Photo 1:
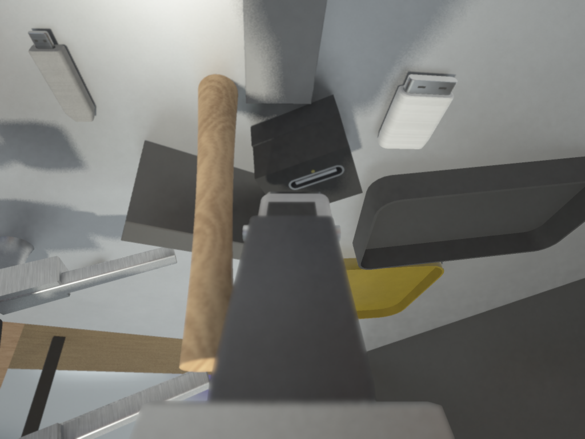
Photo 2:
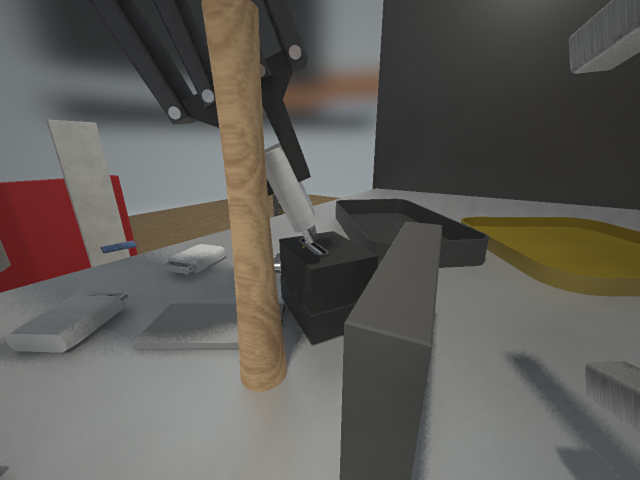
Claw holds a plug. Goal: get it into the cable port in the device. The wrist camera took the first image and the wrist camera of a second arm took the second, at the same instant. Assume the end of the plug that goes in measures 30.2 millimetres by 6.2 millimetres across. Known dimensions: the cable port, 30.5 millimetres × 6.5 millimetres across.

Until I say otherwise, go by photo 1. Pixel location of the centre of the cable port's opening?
[316, 177]

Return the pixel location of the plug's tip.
[294, 196]

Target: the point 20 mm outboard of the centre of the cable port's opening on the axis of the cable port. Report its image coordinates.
[322, 205]

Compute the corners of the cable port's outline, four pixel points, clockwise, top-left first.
[289, 182], [340, 165], [343, 172], [293, 189]

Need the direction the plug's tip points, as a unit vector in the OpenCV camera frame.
[0.01, -0.51, 0.86]

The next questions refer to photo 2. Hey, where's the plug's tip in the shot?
[310, 231]

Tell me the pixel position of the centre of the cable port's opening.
[312, 245]

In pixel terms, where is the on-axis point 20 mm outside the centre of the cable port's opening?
[312, 214]

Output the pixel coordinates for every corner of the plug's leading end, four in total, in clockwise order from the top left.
[304, 223], [314, 219], [318, 240], [307, 245]

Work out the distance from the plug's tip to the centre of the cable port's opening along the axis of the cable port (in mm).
13.8

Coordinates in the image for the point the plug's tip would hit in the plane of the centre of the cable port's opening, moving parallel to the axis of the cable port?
[311, 254]

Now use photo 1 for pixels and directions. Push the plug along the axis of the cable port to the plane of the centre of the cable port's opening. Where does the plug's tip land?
[291, 177]

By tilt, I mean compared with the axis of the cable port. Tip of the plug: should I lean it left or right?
Left.

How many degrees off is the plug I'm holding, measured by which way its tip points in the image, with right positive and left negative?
2.3°

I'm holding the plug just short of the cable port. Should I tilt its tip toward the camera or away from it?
Toward the camera.

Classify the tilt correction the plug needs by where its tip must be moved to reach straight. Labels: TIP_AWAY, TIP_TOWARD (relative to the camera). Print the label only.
TIP_TOWARD

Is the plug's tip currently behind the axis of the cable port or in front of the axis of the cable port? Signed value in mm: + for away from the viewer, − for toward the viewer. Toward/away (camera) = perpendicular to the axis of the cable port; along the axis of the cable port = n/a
-3.9

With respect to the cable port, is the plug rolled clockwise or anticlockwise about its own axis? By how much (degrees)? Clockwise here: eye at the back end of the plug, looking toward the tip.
21.7 degrees clockwise

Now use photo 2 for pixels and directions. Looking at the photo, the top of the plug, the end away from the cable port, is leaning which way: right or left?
left

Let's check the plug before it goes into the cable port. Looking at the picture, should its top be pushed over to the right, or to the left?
Right
